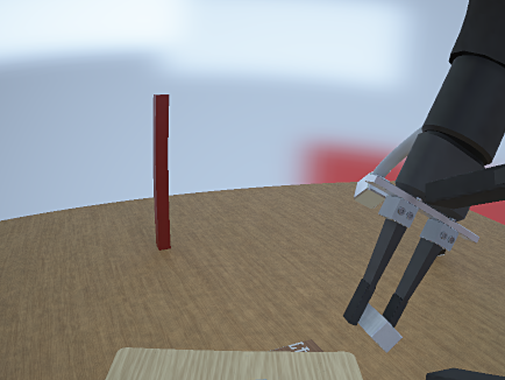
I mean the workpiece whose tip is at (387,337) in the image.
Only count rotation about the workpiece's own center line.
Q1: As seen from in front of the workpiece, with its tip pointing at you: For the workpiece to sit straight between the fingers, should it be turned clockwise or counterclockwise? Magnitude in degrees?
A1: 20.9° counterclockwise
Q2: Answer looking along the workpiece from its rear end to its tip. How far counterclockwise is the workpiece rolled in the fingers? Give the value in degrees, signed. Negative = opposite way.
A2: 20.9
